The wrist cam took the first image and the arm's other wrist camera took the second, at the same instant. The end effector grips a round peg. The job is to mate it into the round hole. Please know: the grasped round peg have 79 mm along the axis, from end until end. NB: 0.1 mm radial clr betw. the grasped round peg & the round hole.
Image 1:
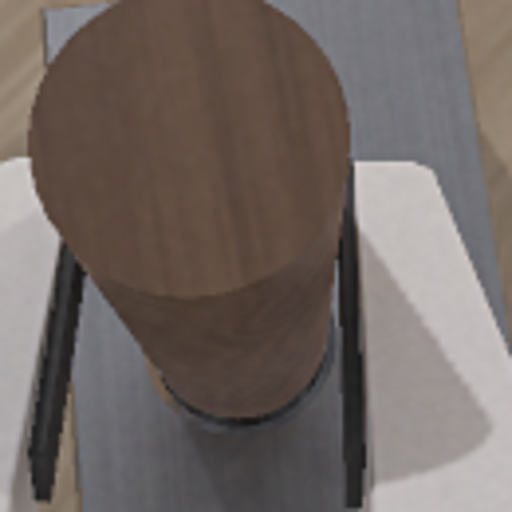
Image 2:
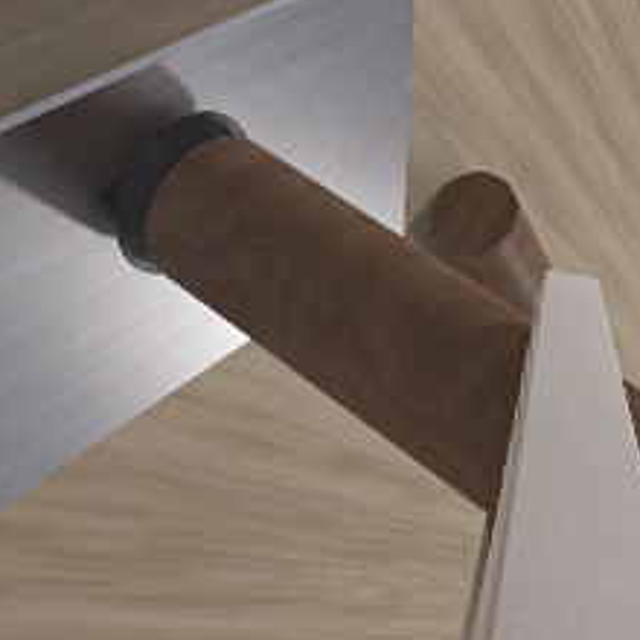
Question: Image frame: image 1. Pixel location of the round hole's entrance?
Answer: x=238, y=337

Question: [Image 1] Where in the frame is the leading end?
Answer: x=237, y=328

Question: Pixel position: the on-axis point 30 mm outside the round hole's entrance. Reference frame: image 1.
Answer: x=230, y=270

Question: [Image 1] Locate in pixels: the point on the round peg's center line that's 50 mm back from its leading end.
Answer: x=213, y=234

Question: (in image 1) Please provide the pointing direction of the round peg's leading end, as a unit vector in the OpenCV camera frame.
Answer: [0.04, 0.22, 0.97]

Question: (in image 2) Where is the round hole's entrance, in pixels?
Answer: x=186, y=195

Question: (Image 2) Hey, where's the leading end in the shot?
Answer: x=213, y=211

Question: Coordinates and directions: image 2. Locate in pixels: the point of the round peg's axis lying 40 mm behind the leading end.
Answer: x=456, y=378

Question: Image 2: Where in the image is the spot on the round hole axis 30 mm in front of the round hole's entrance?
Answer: x=371, y=309

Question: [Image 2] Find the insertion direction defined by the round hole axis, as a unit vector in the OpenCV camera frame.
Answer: [-0.81, -0.50, 0.32]

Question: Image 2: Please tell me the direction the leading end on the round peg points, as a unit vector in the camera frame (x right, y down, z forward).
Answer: [-0.77, -0.52, 0.37]

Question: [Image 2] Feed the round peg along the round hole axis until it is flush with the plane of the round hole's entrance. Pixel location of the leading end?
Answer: x=187, y=194

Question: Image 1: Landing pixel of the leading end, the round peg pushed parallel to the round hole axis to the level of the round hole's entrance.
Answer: x=238, y=337

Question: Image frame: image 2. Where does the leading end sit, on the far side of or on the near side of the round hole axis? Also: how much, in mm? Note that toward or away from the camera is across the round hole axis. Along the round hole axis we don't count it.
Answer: 0 mm

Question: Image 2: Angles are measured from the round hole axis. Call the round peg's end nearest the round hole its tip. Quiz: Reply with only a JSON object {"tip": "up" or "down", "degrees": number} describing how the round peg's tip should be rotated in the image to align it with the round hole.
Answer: {"tip": "down", "degrees": 2.3}

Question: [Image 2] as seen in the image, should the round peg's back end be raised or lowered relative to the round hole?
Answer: it should be raised.

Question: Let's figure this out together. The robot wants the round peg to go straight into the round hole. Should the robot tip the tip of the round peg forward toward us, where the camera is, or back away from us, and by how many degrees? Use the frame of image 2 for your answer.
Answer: Forward toward us, 3.3 degrees.
